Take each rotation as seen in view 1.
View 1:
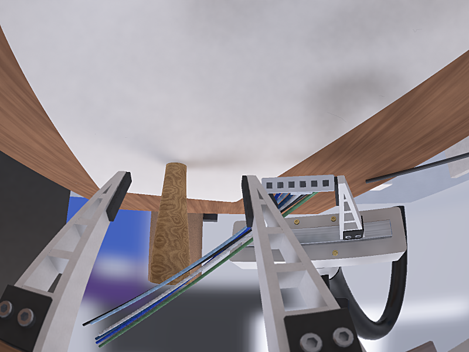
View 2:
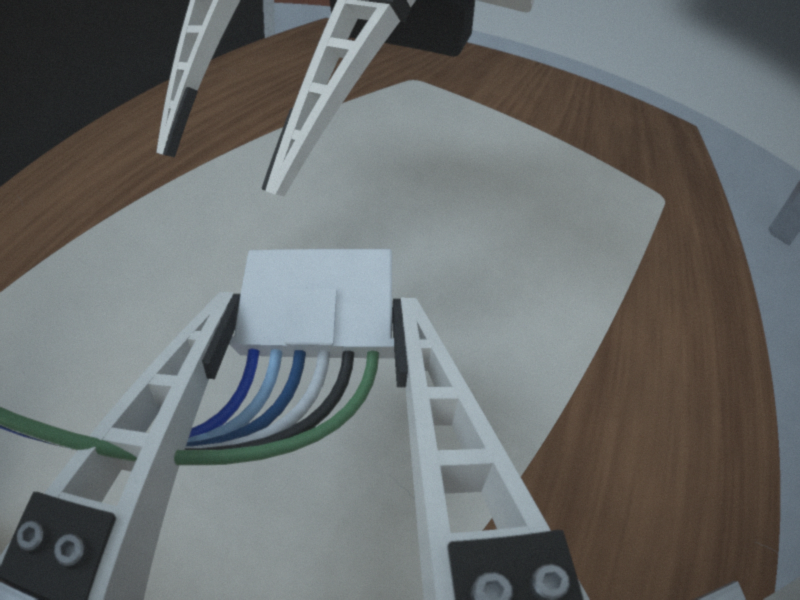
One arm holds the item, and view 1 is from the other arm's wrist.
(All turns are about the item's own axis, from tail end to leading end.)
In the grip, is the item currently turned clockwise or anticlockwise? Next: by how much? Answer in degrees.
clockwise, 4°
